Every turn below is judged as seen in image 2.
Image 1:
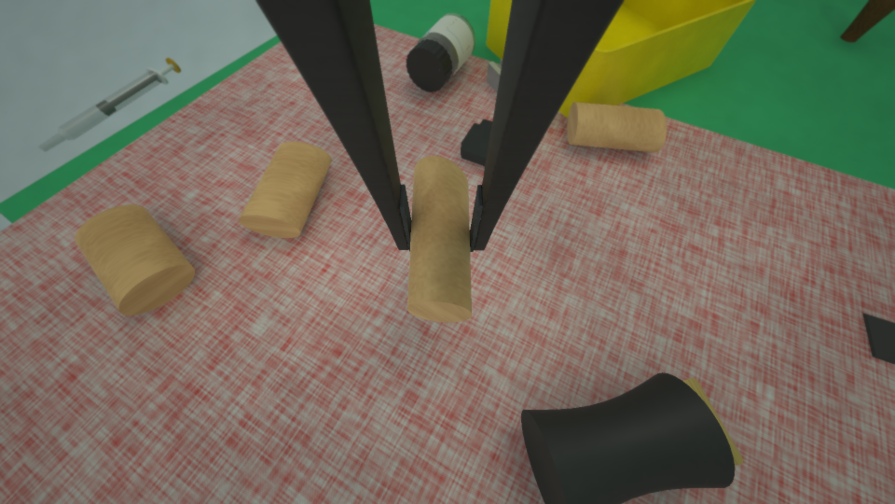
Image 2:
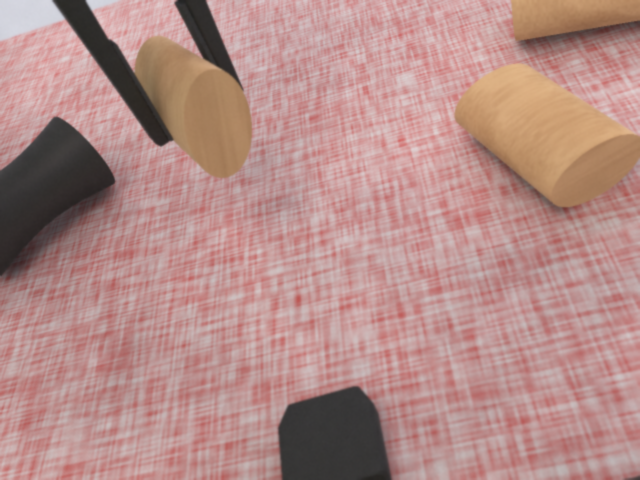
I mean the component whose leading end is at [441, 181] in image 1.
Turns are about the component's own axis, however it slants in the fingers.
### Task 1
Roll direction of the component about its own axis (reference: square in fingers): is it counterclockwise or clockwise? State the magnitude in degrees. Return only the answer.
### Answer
18° clockwise
